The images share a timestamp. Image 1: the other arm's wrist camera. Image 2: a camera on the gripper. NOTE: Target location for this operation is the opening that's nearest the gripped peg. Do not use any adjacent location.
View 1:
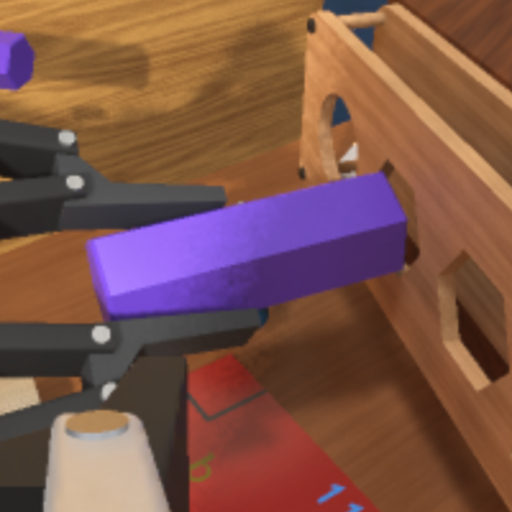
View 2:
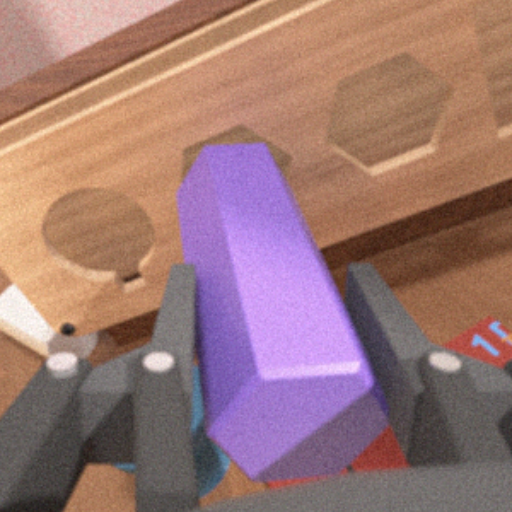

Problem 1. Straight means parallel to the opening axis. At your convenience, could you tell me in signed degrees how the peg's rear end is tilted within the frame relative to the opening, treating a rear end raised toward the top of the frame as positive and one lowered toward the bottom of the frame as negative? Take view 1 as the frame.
-4.8°
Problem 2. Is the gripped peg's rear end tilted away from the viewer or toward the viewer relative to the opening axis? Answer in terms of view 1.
toward
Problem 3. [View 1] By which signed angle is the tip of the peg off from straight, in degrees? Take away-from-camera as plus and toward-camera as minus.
+3.2°
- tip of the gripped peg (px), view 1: (382, 220)
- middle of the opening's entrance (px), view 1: (393, 219)
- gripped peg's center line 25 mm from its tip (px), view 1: (307, 239)
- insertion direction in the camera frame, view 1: [0.97, -0.16, 0.20]
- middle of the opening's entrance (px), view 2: (234, 180)
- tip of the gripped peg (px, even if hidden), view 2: (233, 188)
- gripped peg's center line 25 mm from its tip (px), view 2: (246, 234)
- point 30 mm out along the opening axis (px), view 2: (239, 236)
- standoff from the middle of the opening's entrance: 3 mm
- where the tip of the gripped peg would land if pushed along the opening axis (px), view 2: (232, 183)
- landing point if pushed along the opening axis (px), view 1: (391, 219)
